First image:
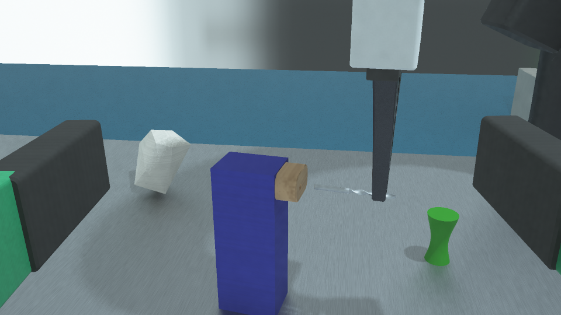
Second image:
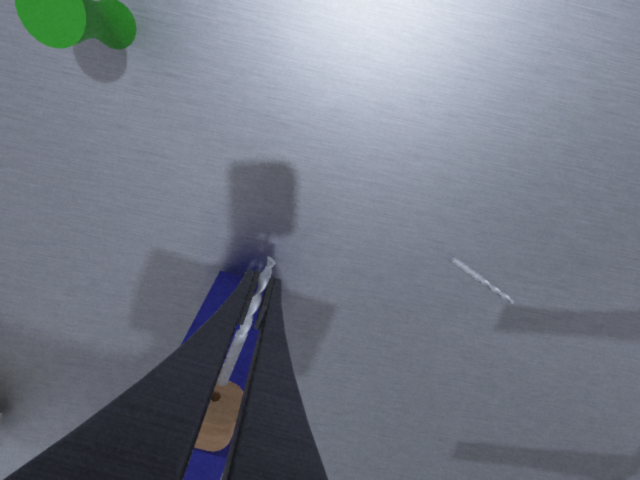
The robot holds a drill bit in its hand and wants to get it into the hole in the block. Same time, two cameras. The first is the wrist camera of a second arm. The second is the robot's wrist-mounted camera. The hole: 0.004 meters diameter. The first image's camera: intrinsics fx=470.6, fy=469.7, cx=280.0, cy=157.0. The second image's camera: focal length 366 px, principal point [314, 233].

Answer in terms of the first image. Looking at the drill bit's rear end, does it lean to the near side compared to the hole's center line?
Yes
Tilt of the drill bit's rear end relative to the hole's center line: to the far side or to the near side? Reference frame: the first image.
Near side
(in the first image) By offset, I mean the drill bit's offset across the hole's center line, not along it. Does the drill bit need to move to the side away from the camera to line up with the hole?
Yes
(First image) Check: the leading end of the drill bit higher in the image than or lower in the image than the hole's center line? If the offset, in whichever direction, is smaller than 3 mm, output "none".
none
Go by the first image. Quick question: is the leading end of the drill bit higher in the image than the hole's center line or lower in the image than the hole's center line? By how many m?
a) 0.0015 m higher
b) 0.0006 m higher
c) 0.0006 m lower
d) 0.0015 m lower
a
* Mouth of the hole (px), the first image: [300, 187]
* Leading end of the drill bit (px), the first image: [314, 186]
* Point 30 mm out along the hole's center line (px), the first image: [347, 192]
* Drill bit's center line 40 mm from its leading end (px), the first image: [378, 194]
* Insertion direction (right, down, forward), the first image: [-0.96, -0.10, 0.26]
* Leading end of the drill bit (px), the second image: [221, 382]
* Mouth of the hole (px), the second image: [214, 396]
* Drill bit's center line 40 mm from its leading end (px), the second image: [260, 287]
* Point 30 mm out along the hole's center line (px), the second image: [237, 330]
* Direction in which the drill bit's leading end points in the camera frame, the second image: [-0.38, 0.84, 0.38]
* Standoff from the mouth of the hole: 0.0091 m
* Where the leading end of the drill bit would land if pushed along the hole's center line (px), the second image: [215, 401]
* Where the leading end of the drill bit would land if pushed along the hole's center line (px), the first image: [300, 184]
